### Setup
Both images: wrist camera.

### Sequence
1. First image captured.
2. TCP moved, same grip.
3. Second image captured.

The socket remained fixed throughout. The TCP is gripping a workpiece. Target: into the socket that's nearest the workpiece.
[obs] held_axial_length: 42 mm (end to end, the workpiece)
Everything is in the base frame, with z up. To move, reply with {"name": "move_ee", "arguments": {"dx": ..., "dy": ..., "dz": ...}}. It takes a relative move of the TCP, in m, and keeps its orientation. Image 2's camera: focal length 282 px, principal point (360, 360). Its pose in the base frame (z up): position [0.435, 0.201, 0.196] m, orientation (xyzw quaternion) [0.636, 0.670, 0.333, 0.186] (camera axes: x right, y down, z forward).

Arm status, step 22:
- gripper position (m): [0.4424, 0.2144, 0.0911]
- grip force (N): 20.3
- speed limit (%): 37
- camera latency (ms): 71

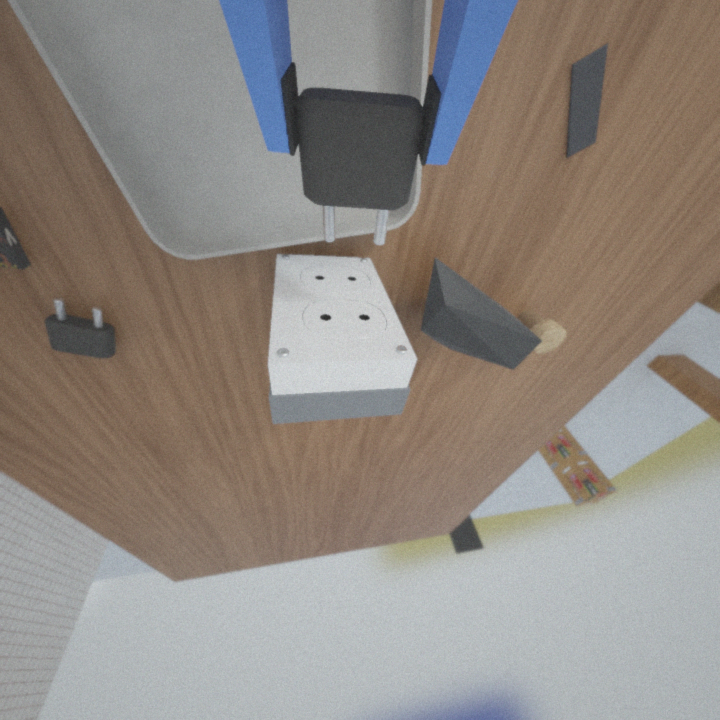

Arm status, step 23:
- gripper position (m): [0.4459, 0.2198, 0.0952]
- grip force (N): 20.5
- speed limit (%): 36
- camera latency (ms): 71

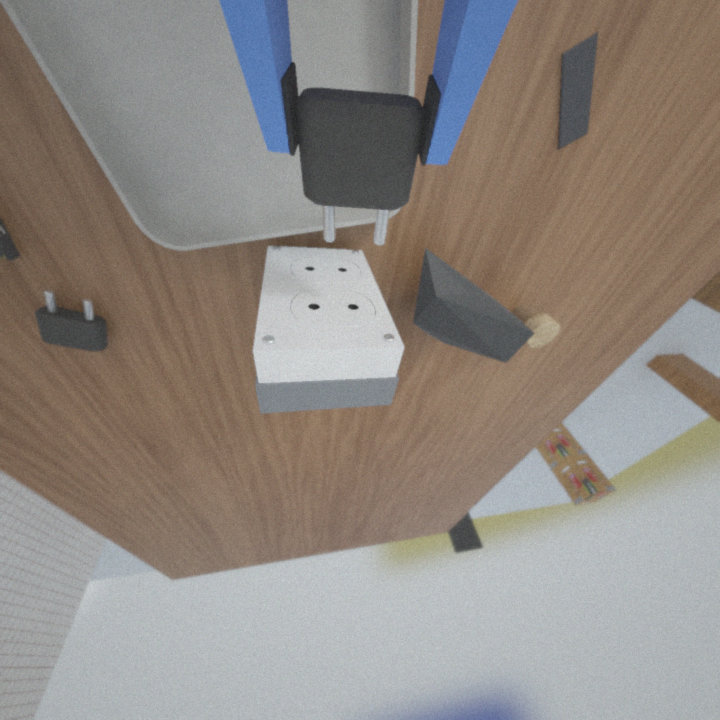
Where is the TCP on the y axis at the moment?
0.2198
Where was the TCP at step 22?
[0.4424, 0.2144, 0.0911]
